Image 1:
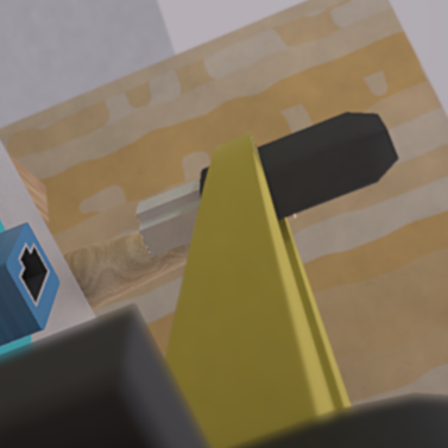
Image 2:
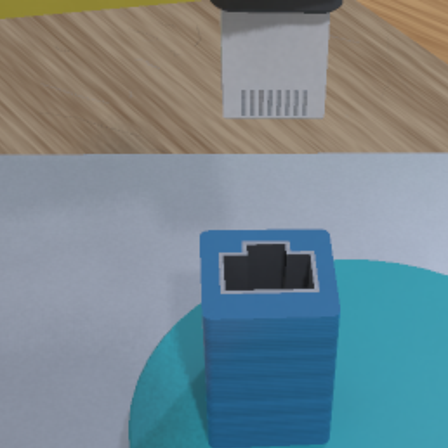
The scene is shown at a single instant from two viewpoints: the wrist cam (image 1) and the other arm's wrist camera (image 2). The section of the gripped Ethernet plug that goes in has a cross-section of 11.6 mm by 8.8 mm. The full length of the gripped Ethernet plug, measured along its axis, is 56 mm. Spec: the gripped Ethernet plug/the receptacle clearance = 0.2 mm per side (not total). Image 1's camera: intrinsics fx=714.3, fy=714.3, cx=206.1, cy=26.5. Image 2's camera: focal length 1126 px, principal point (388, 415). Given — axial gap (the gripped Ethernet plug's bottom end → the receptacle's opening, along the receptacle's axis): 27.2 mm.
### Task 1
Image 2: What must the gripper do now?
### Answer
It's lined up and straight, so guide it straight in.
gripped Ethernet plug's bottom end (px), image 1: (147, 229)
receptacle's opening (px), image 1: (34, 273)
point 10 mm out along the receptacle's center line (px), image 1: (75, 257)
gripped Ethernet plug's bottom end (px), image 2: (272, 102)
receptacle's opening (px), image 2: (268, 272)
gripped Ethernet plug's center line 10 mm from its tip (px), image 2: (273, 26)
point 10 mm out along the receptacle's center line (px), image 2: (269, 215)
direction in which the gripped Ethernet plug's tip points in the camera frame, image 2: [-0.09, 0.64, 0.76]
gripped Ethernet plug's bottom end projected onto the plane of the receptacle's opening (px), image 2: (269, 272)
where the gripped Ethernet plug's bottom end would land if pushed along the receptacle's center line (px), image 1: (35, 273)
